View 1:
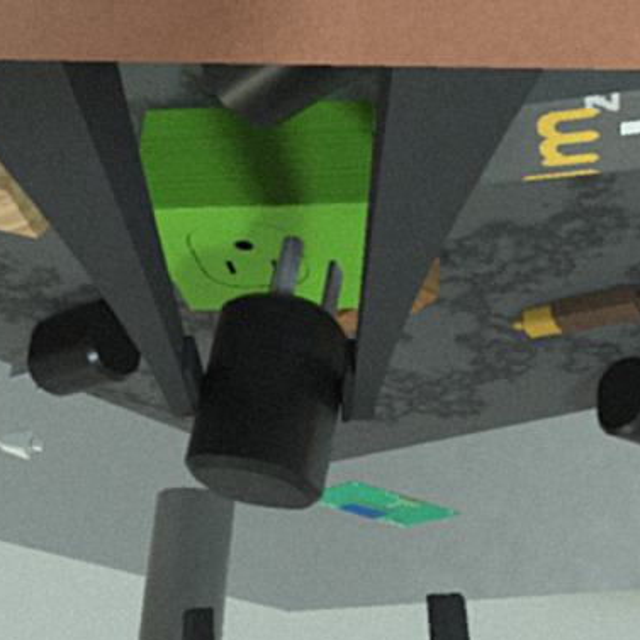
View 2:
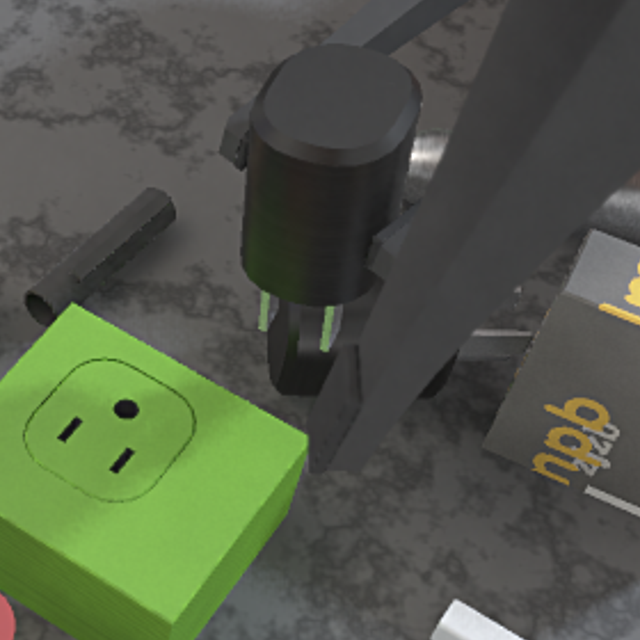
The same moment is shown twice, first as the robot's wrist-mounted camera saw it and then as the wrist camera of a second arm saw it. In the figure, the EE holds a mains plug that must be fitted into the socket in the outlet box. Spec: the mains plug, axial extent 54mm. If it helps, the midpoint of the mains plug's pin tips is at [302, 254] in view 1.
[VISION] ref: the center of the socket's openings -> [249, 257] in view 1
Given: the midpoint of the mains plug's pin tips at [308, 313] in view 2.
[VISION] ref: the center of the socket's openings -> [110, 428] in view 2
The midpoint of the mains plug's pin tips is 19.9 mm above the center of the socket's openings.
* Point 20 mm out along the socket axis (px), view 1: [241, 325]
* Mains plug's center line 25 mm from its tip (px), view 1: [280, 358]
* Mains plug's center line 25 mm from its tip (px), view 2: [320, 220]
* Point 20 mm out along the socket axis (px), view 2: [117, 368]
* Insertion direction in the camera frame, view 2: [-0.01, 0.54, 0.84]
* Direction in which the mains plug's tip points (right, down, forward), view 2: [0.08, 0.59, 0.81]
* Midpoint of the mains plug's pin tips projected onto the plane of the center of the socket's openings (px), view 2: [290, 373]
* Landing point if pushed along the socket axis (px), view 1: [310, 177]
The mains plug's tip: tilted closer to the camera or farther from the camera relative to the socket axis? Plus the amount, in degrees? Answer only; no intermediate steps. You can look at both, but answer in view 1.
2 degrees closer
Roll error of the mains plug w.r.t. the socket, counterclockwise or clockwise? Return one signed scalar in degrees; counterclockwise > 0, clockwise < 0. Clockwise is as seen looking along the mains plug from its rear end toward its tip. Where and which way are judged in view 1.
8
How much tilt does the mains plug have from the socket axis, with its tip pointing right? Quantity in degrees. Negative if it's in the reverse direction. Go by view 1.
6
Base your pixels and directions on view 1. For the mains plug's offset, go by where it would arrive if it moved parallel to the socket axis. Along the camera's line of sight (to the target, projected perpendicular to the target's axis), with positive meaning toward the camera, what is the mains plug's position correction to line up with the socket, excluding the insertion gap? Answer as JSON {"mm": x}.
{"mm": -38.9}
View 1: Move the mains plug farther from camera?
Yes
